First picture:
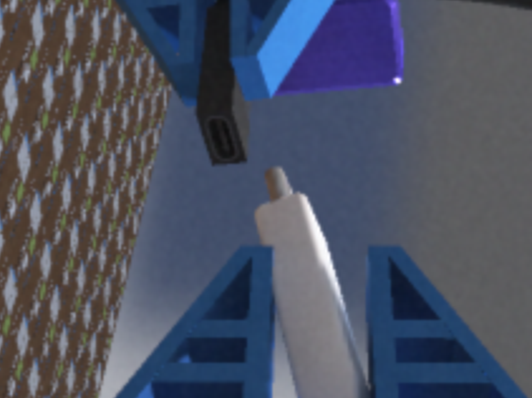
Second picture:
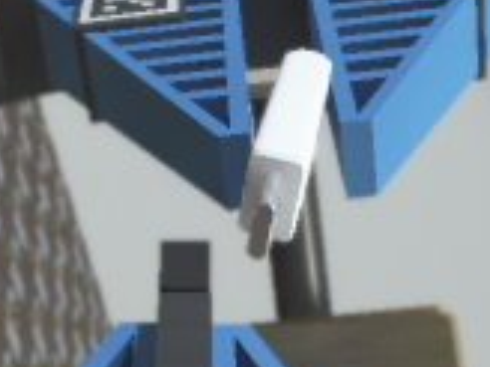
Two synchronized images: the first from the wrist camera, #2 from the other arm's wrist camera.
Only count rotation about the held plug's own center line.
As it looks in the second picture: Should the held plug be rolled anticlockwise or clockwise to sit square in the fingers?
anticlockwise
